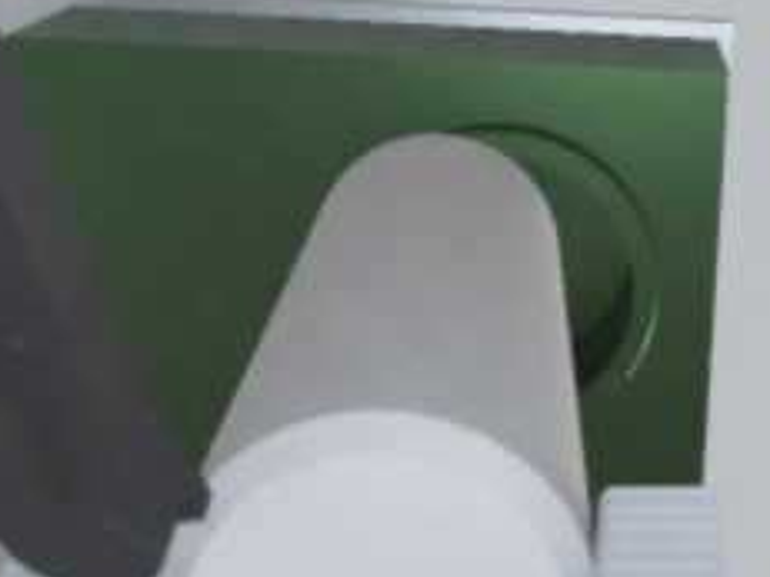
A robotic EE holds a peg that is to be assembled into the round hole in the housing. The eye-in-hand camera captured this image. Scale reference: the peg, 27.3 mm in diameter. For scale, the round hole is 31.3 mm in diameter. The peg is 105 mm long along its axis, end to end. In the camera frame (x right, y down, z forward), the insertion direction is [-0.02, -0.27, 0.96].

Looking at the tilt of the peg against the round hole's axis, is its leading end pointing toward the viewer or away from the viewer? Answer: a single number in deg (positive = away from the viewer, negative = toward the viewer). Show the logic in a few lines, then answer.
If it were straight, the peg would be seen about 15° from end-on
It's seen about 13° from end-on
Its back end leans 15 - 13 = 2° toward the viewer, so its leading end points away from the viewer
Final answer: 2
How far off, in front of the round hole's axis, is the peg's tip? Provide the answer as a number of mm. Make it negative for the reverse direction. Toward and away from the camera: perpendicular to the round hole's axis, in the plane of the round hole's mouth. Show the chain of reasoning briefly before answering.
Leading end at (437, 250), round hole at (497, 289)
Gap along the axis ≈ 0.9 mm
Pushed straight in, it lands at (437, 248)
Its miss has a component of 22.7 px toward the viewer
Scale that way ≈ 8.47 px/mm
Offset = 22.7 / 8.47 = 2.7 mm
Final answer: 2.7
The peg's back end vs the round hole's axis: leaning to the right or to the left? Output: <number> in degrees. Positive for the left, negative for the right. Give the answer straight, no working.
-3
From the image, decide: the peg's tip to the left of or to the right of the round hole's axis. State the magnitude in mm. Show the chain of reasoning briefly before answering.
Leading end at (437, 250), round hole at (497, 289)
Gap along the axis ≈ 0.9 mm
Pushed straight in, it lands at (437, 248)
Its miss has a component of 68.5 px to the left
Scale that way ≈ 8.82 px/mm
Offset = 68.5 / 8.82 = 7.8 mm
Final answer: left, 7.8 mm
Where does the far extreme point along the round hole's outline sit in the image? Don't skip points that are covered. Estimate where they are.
(460, 413)
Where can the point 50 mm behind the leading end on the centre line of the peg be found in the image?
(417, 376)
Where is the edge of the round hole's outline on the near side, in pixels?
(535, 161)
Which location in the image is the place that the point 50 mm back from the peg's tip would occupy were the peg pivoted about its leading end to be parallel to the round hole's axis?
(385, 390)
